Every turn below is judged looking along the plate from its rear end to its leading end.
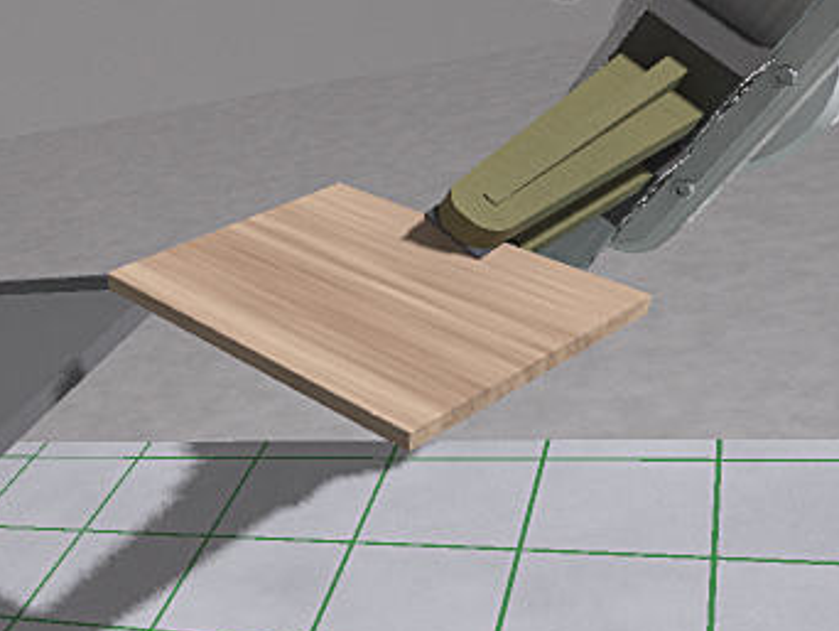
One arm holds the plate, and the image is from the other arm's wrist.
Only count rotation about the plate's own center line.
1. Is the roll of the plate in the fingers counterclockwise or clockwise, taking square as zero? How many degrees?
26 degrees clockwise
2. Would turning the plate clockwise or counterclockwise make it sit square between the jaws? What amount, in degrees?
26 degrees counterclockwise
